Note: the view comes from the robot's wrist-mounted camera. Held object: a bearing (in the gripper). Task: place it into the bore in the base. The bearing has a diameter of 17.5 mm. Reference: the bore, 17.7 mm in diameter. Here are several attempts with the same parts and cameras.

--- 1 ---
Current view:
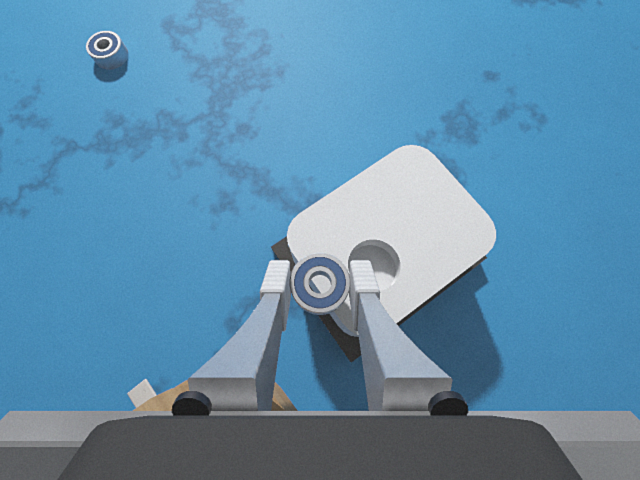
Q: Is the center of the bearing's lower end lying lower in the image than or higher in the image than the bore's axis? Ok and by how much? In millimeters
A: lower, 8.2 mm
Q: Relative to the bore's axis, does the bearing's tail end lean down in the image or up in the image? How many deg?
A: 0°
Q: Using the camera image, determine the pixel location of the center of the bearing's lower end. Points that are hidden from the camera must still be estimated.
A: [319, 285]

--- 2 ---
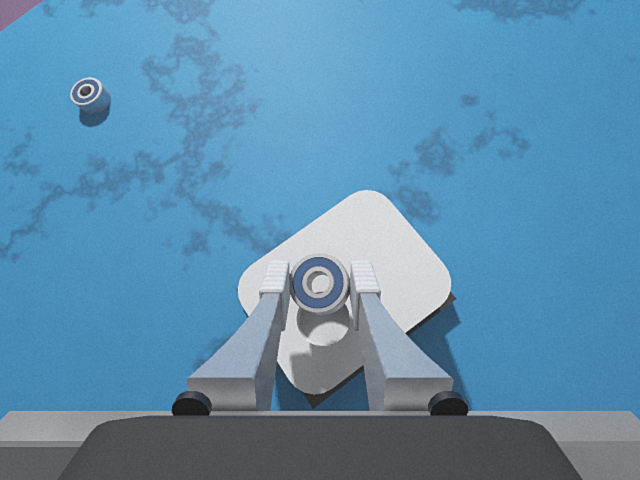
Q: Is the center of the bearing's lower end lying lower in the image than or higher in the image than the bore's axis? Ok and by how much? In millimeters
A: higher, 9.2 mm
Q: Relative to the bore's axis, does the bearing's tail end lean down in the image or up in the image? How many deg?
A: 0°
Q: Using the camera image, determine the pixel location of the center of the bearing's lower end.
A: [322, 285]

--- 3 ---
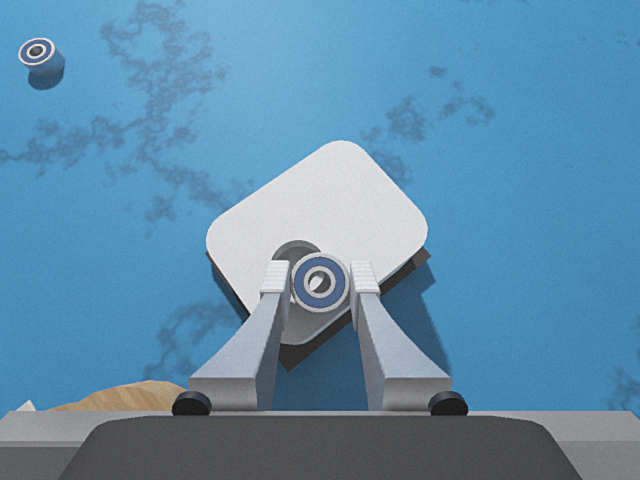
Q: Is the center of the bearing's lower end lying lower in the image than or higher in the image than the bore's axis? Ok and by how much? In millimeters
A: lower, 6.3 mm
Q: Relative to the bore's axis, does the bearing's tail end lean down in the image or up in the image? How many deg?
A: down, 1°
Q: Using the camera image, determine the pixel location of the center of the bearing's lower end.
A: [320, 285]

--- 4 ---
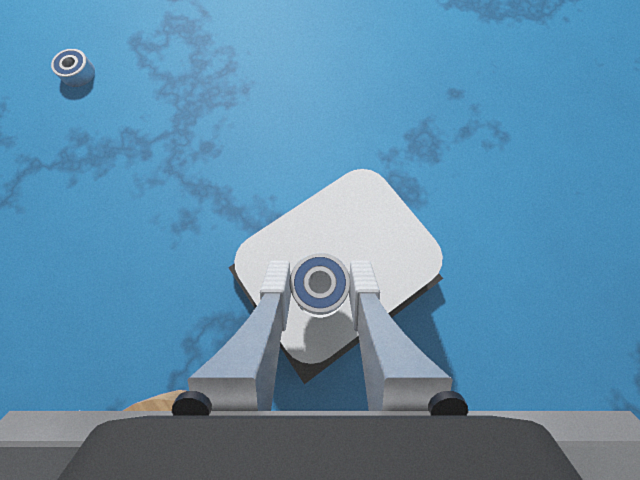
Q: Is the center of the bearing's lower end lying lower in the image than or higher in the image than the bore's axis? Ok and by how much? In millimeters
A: 0.0 mm
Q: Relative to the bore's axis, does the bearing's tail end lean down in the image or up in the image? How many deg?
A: 0°
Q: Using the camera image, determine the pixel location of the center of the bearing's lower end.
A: [319, 285]

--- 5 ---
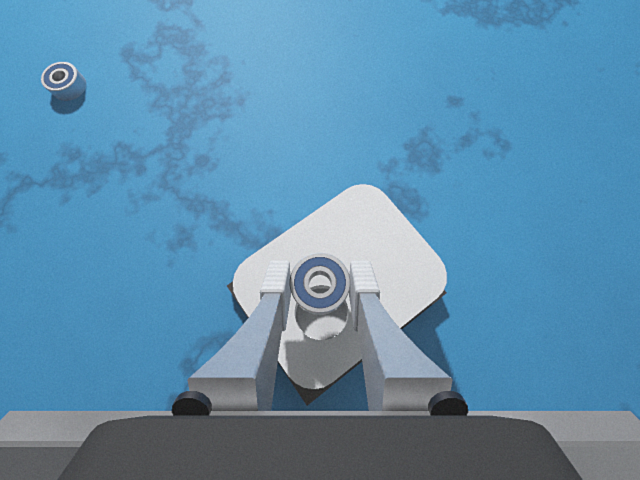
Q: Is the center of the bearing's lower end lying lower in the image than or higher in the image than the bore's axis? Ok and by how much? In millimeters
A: higher, 7.2 mm
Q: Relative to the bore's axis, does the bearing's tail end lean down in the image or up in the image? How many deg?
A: 0°
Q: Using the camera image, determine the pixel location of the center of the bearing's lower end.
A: [319, 285]

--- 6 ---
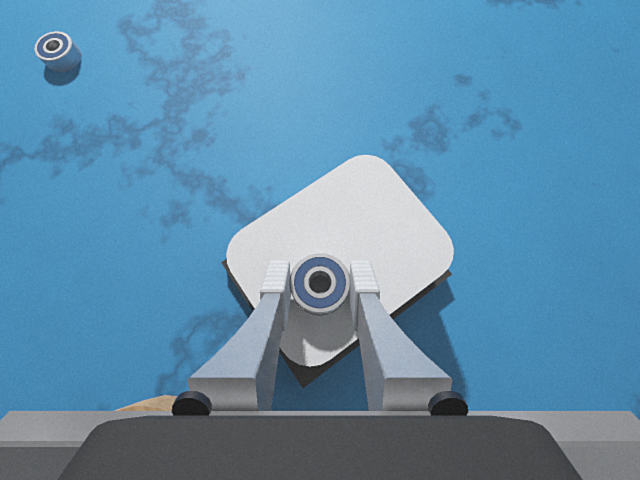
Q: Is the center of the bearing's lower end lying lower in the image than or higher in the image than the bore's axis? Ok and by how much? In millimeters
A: 0.0 mm
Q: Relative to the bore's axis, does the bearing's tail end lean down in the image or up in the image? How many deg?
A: 0°
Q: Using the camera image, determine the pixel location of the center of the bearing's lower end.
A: [319, 285]

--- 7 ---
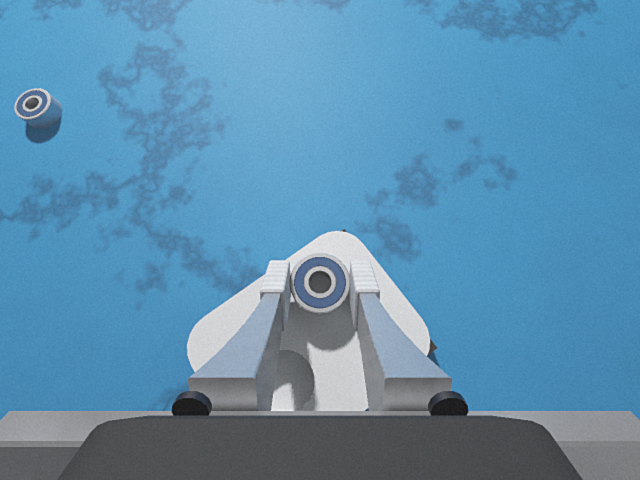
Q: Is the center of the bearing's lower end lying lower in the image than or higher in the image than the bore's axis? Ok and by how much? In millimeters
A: higher, 27.5 mm
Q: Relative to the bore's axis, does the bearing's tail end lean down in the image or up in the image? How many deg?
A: 0°
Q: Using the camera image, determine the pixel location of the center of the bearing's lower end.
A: [319, 285]
